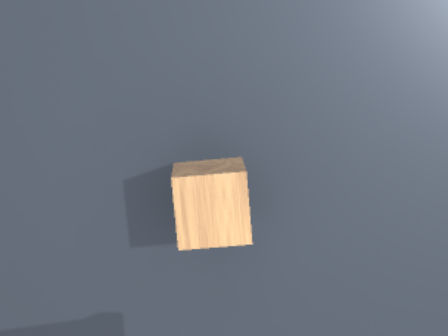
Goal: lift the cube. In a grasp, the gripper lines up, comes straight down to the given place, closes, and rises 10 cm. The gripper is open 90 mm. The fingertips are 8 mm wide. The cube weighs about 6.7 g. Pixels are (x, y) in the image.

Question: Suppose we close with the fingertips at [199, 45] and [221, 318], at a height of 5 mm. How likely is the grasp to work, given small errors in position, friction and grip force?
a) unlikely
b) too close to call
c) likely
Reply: c
